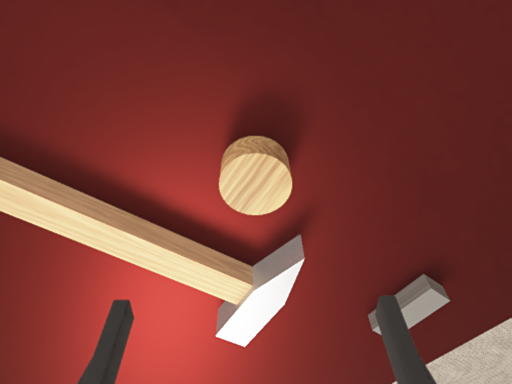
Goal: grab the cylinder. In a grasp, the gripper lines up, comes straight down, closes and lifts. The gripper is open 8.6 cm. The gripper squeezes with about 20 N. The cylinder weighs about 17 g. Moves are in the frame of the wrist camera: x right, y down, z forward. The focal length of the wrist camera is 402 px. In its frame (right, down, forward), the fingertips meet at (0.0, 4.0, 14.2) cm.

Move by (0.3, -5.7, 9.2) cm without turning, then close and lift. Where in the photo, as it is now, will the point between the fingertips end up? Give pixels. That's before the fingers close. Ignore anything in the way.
(261, 163)

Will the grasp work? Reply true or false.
true
